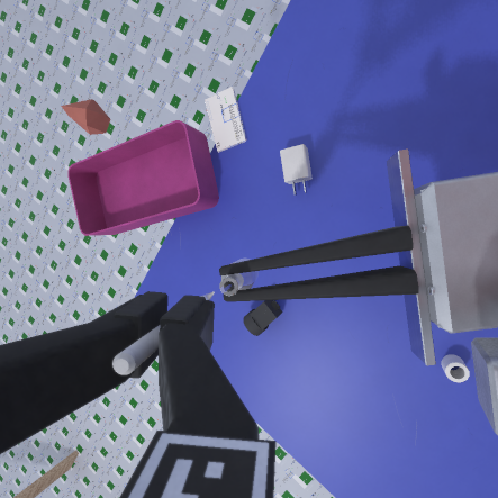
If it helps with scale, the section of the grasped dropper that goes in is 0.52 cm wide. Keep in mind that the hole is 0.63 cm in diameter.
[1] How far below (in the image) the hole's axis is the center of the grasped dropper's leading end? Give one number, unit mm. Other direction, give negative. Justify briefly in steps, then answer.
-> Tip at [213, 292], hole at [228, 286]
Gap along the axis ≈ 3.5 mm
Pushed straight in, it lands at [215, 291]
Its miss has a component of 4.6 px down in the image
Scale that way ≈ 1.73 px/mm
Offset = 4.6 / 1.73 = 2.7 mm
=> 2.7
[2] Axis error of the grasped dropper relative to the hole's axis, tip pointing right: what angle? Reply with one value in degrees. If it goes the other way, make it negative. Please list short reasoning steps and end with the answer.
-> Tip at [213, 292]
50 mm back along its center line: [180, 319]
If it were straight, that would be at [180, 319]
The difference has a component of 0.0 px left
At about 2.65 px/mm, that's 0.0 / 2.65 = 0.0 mm
Its tail end leans asin(0.0 / 50) = 0° that way
=> 0
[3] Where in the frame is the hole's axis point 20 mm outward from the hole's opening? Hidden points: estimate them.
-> [221, 293]
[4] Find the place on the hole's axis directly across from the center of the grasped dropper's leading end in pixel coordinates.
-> [227, 287]
